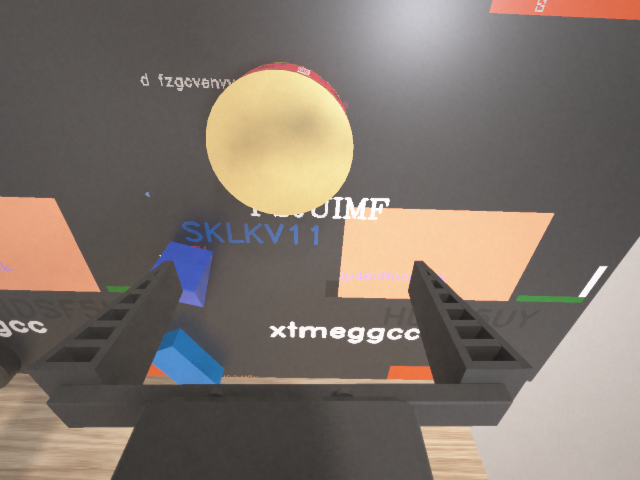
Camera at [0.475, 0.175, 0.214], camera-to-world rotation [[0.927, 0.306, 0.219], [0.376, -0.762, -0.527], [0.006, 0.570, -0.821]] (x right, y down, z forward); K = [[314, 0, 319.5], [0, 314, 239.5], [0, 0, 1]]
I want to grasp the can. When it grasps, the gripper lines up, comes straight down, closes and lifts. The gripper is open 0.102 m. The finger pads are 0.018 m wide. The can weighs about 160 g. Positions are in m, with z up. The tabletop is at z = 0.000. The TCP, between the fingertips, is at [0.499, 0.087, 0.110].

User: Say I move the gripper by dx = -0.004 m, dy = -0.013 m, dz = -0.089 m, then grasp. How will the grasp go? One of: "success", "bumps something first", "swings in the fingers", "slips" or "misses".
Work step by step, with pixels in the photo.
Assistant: Open fingertips: [217, 202] and [364, 202]
Their height above the table: 0.021 m
Way in: clear.
The fingers overlap it by 0.014 m from their tips.
They meet a corner or a slope.
That's too steep for friction to hold.
Answer: slips
